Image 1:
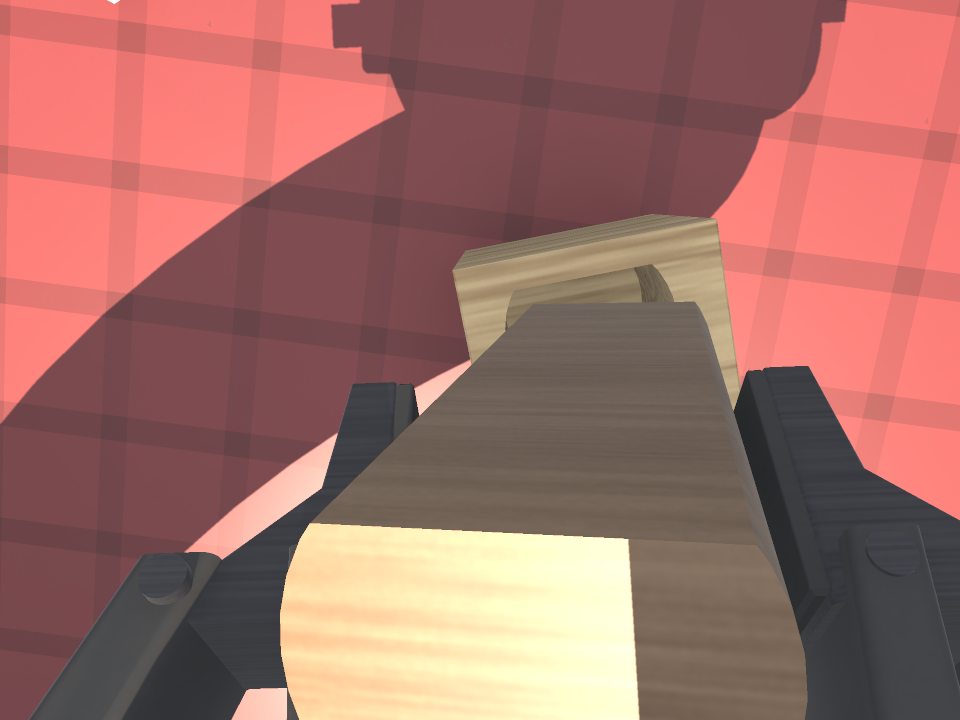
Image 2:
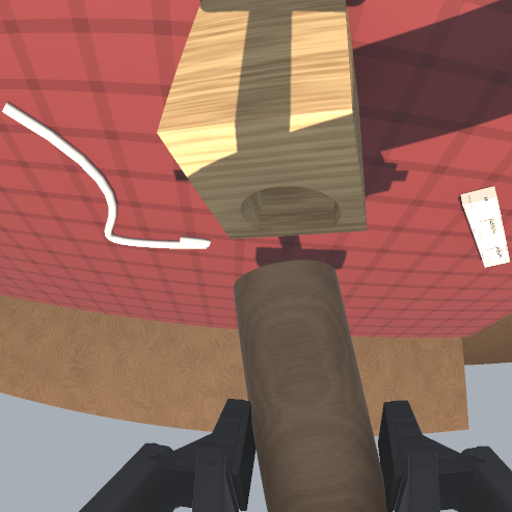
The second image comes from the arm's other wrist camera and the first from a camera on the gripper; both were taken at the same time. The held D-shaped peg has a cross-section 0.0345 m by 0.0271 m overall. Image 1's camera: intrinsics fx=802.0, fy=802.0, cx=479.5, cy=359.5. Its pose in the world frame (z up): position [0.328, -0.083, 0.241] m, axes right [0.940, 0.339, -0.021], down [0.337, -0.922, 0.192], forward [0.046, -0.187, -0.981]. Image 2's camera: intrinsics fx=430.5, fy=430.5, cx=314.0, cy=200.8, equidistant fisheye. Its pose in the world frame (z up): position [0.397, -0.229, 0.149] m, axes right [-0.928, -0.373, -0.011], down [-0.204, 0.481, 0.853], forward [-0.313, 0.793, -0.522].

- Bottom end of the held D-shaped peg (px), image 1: [613, 357]
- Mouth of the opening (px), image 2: [290, 213]
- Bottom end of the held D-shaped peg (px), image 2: [285, 283]
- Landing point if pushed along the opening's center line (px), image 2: [288, 212]
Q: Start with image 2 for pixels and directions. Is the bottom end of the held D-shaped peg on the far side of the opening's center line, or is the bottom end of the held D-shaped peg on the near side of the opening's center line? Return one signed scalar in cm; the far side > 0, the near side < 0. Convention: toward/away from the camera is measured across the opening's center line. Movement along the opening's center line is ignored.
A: -0.12
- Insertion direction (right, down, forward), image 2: [0.01, -0.85, 0.52]
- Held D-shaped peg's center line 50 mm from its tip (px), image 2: [313, 434]
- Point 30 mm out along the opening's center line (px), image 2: [287, 292]
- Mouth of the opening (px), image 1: [591, 327]
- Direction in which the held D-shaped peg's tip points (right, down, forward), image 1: [0.22, -0.22, 0.95]
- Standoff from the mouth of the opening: 2.72 cm
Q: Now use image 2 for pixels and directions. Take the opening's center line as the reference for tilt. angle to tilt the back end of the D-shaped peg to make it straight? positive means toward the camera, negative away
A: -2°
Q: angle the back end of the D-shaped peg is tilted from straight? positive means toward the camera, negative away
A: +2°
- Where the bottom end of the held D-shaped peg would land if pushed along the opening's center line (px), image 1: [594, 333]
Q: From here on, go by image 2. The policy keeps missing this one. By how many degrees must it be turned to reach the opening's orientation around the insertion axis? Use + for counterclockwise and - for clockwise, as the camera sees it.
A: 9°
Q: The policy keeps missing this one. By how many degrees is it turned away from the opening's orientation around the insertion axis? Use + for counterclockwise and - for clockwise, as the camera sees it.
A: -9°
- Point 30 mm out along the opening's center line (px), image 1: [610, 353]
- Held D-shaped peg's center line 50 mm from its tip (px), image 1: [588, 446]
